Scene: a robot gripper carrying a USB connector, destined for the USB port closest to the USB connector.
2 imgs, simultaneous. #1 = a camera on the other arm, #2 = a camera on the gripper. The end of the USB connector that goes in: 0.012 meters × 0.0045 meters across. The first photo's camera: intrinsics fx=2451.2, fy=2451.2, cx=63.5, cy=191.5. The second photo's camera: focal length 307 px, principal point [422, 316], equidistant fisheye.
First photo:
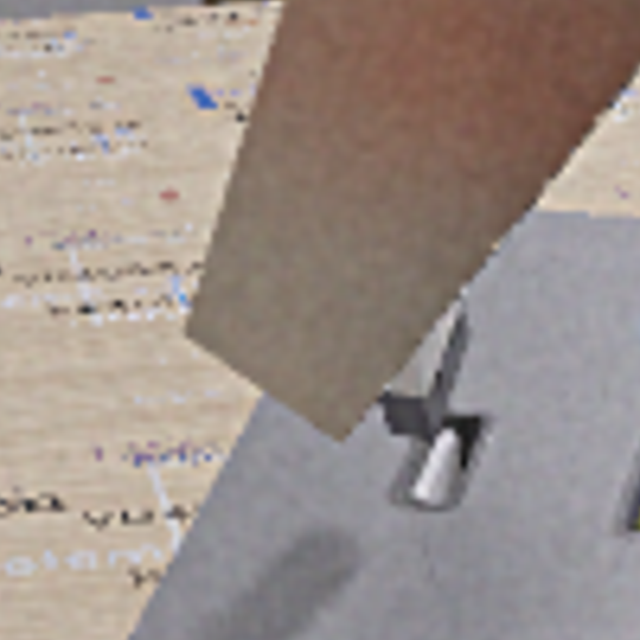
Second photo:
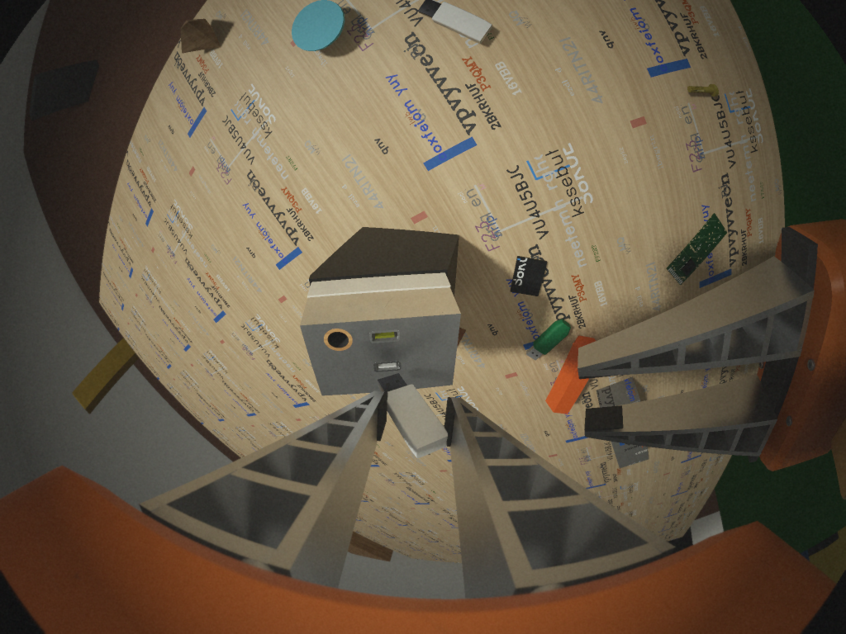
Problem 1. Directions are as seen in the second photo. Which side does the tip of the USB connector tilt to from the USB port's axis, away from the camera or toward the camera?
away

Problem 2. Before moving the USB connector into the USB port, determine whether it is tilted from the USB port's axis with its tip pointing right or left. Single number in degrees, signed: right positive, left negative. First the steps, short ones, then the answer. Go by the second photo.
Tip at [388, 379]
30 mm back along its center line: [414, 419]
If it were straight, that would be at [392, 427]
The difference has a component of 22.5 px right
At about 2.23 px/mm, that's 22.5 / 2.23 = 10.1 mm
Its tail end leans asin(10.1 / 30) = 20° that way, so its tip points left
Answer: -20

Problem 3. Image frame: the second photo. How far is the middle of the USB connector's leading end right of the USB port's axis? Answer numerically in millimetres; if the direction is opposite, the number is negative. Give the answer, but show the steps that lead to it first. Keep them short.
Tip at [388, 379], USB port at [387, 366]
Gap along the axis ≈ 9.1 mm
Pushed straight in, it lands at [387, 366]
Its miss has a component of 0.1 px left
Scale that way ≈ 1.86 px/mm
Offset = 0.1 / 1.86 = 0.1 mm
Answer: -0.1
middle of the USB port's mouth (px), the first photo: [441, 458]
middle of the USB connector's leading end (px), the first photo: [430, 383]
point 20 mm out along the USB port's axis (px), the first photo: [413, 291]
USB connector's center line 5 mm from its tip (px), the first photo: [422, 356]
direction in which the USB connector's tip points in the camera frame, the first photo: [0.27, 0.56, 0.78]
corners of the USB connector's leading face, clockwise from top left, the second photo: [377, 379], [398, 372], [399, 378], [377, 385]
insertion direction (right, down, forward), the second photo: [-0.14, -0.59, 0.79]
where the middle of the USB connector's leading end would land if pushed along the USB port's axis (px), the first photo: [443, 458]
